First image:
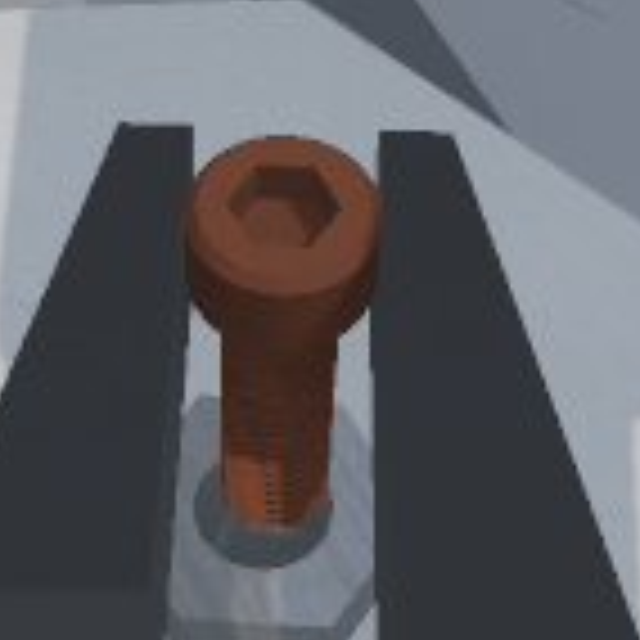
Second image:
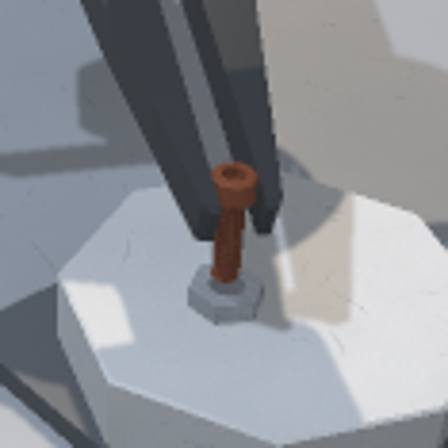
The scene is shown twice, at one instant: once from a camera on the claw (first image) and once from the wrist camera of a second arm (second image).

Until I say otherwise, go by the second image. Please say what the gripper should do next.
It's lined up and straight, so guide it straight in.
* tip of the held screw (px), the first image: [275, 483]
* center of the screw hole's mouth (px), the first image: [263, 507]
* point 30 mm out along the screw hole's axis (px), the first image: [272, 91]
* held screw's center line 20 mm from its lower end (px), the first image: [283, 221]
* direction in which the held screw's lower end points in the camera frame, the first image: [-0.02, 0.61, 0.79]
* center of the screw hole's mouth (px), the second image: [227, 284]
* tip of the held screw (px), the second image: [225, 275]
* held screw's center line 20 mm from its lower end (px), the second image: [234, 178]
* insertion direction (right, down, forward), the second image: [-0.01, 0.65, 0.76]
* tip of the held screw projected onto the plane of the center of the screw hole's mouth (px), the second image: [224, 284]
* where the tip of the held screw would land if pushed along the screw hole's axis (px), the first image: [274, 506]
